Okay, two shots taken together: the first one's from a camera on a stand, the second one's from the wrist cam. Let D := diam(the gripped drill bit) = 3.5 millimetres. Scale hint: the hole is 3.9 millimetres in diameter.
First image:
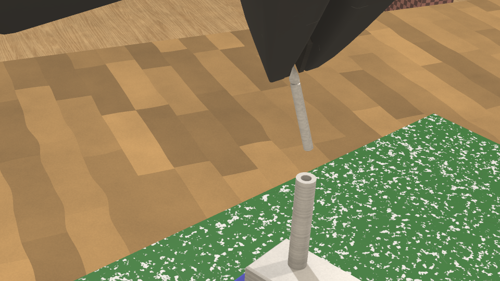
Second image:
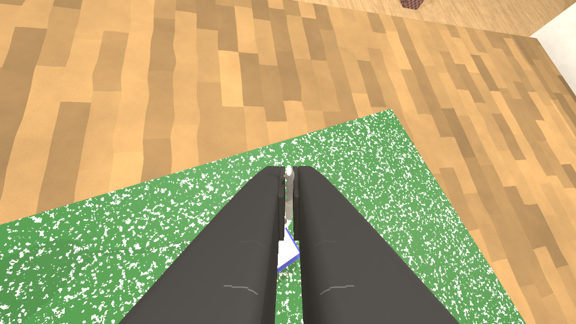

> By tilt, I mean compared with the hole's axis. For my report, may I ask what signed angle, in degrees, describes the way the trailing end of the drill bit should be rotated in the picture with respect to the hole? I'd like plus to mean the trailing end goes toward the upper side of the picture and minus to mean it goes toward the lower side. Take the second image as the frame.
-2.8°
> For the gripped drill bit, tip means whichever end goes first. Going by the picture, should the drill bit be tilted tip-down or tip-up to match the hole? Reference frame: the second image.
tip-up
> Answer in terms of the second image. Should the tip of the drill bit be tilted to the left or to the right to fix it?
The tip should be tilted to the left.
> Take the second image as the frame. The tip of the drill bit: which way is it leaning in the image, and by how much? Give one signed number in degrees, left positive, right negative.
-14.7°
